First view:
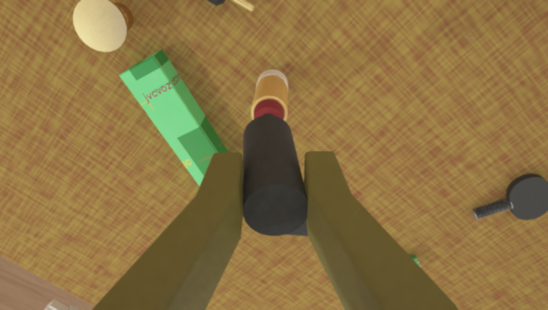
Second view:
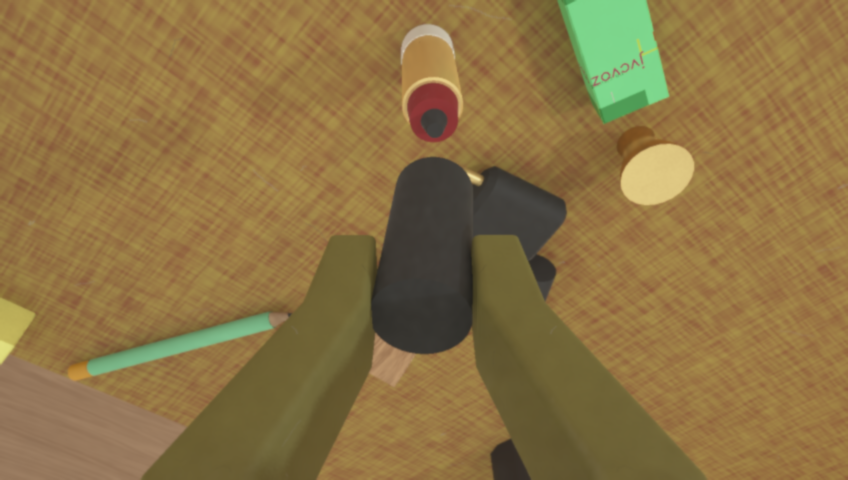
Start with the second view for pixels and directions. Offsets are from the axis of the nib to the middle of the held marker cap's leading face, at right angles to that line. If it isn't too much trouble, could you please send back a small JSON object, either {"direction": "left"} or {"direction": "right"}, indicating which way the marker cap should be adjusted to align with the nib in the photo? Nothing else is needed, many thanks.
{"direction": "right"}
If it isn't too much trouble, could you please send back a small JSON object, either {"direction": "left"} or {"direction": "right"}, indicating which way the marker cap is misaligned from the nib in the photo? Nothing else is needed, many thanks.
{"direction": "left"}
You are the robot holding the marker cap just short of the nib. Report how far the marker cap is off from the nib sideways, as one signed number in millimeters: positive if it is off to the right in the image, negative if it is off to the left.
-1.6 mm
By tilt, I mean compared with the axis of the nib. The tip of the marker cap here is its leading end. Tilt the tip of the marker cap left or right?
Left
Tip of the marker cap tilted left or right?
Right
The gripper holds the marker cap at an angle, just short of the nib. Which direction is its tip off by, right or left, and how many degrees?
Right, 6 degrees
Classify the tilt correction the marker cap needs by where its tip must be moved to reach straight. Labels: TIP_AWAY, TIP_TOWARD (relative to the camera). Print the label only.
TIP_TOWARD
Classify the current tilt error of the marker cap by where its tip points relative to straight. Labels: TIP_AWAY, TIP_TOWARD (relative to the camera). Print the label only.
TIP_AWAY
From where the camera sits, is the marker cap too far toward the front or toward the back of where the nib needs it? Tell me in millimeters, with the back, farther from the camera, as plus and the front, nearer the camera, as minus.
+4.9 mm
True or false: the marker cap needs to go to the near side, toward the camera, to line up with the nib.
True
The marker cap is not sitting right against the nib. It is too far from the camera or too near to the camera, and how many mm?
Too far from the camera, by 4.9 mm.
